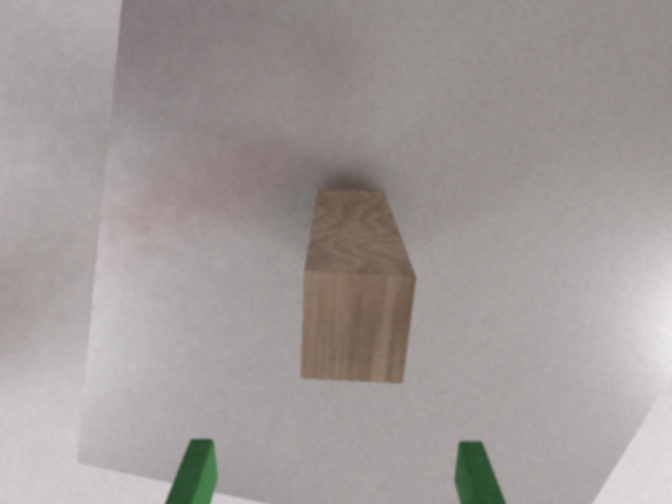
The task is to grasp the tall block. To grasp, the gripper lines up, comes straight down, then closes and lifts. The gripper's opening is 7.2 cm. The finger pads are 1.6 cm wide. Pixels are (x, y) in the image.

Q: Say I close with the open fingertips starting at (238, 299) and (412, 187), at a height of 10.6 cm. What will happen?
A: It slips out as the fingers close.
